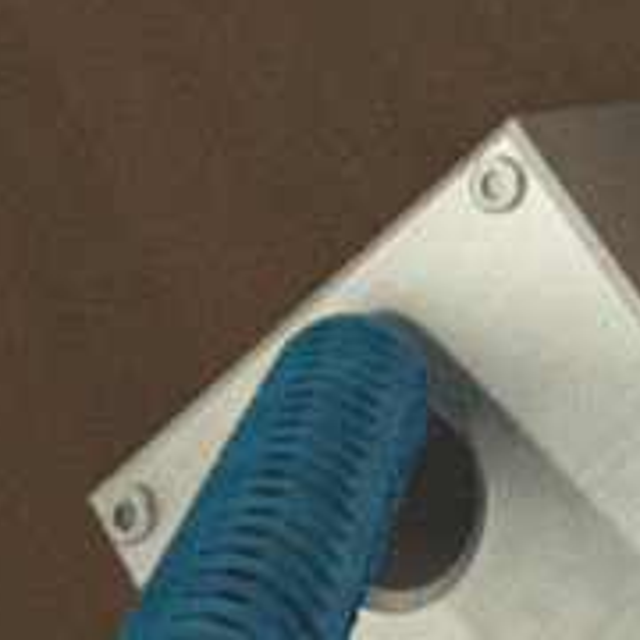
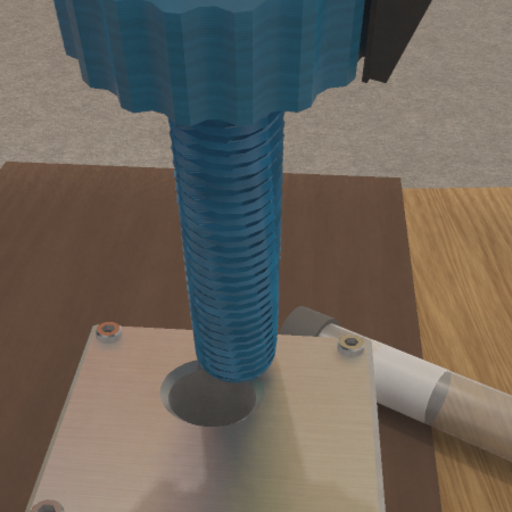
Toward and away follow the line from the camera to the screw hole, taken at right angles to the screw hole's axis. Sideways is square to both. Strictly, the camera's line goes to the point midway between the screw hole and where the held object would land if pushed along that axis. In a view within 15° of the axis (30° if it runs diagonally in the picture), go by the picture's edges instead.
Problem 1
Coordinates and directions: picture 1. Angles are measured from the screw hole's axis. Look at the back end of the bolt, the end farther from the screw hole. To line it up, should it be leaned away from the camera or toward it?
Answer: Away

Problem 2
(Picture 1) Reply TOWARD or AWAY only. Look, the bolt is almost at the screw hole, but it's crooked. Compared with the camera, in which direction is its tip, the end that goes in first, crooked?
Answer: AWAY

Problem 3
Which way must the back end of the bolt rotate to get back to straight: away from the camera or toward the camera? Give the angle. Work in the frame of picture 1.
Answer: Away from the camera, 5°

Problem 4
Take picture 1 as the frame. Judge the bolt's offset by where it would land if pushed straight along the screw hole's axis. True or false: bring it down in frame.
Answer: True

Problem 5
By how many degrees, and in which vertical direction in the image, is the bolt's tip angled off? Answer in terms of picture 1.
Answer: 20° up
